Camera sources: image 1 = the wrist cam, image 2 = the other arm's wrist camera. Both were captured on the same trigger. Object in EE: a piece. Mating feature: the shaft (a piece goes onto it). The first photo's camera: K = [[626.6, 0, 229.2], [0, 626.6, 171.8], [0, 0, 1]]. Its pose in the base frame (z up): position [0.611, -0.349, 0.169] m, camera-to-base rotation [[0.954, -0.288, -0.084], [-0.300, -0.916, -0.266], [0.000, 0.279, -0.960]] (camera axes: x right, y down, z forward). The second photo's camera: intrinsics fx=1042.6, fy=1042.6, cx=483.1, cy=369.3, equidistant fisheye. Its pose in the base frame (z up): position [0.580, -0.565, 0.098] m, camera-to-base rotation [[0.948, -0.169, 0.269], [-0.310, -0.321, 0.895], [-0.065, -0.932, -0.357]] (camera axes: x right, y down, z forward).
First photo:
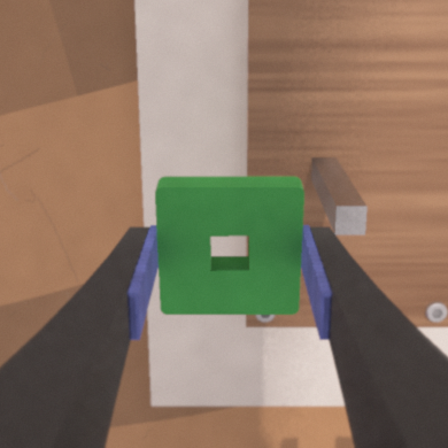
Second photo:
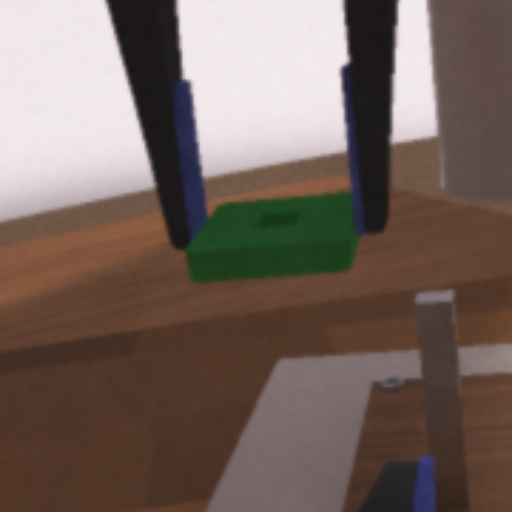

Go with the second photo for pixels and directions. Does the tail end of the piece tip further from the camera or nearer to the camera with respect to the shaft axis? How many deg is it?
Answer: nearer, 5.3 deg
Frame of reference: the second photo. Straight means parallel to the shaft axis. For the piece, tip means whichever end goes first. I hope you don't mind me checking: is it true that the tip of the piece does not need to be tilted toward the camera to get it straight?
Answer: No
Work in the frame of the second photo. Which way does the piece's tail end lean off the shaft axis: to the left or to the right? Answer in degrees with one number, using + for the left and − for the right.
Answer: 0.6
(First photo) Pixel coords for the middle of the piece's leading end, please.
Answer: (229, 239)
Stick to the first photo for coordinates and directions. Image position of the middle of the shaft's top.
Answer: (350, 220)
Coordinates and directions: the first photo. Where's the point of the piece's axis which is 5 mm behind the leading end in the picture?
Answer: (229, 252)
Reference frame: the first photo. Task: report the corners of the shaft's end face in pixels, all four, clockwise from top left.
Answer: (336, 206), (367, 206), (365, 234), (335, 234)
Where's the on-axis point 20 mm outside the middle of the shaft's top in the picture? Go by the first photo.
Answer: (372, 260)
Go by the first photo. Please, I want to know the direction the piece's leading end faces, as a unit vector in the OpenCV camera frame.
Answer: [0.00, -0.37, 0.93]
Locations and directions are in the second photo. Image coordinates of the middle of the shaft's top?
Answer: (434, 296)
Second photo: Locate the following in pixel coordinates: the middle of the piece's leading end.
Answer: (282, 250)
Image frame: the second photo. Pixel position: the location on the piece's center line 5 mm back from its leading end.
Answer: (278, 222)
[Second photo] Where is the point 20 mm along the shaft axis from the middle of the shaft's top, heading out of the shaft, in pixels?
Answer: (425, 181)
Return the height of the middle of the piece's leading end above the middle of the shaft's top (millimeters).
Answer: 10.2 mm
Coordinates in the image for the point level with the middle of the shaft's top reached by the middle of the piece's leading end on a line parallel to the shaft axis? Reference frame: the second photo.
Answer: (289, 307)
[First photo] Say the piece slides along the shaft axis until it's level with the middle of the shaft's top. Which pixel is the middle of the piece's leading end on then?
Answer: (229, 221)
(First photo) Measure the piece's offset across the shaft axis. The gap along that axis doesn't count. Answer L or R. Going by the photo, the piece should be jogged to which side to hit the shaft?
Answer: R
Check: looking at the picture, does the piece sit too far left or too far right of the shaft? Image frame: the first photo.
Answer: Too far left
